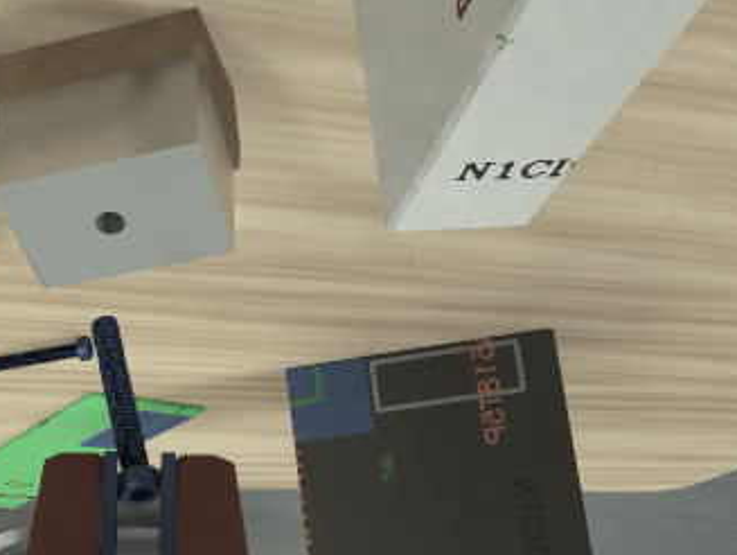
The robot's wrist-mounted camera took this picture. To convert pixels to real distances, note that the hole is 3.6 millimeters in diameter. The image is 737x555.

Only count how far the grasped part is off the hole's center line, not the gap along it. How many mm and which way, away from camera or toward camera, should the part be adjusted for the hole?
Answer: 2.7 mm away from the camera.
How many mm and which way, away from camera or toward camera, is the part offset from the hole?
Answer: 2.7 mm toward the camera.
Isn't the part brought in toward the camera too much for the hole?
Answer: Yes
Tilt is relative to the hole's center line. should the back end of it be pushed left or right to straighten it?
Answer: left
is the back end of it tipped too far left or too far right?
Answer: right
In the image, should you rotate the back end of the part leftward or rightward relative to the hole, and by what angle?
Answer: Leftward, 11.6°
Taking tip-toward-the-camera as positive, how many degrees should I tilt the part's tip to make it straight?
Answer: -2.7 degrees
